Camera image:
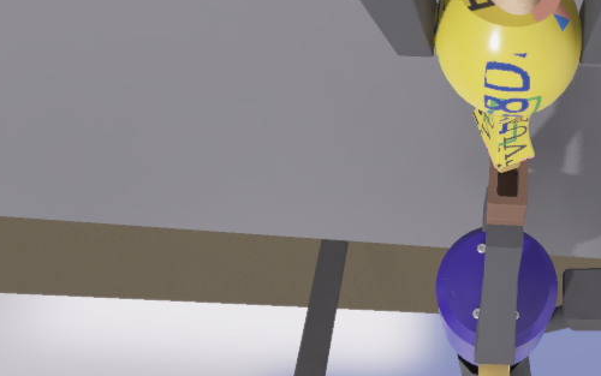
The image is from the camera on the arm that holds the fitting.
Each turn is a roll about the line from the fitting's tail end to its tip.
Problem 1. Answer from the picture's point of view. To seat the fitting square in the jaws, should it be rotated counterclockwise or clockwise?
Clockwise

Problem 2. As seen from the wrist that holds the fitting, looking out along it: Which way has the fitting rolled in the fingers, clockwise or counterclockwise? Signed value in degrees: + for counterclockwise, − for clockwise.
23

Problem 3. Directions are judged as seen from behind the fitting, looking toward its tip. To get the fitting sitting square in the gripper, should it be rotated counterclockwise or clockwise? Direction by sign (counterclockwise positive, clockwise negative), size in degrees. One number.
-23

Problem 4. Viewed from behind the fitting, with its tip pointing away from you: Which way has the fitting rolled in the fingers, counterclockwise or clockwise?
Counterclockwise
